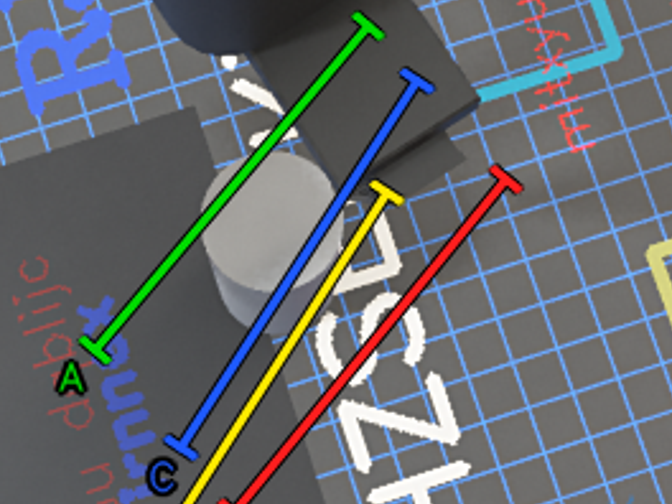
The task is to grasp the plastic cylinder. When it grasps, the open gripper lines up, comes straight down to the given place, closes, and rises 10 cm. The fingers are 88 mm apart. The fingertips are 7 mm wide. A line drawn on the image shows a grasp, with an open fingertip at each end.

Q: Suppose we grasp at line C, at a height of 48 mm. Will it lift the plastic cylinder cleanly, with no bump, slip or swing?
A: Yes
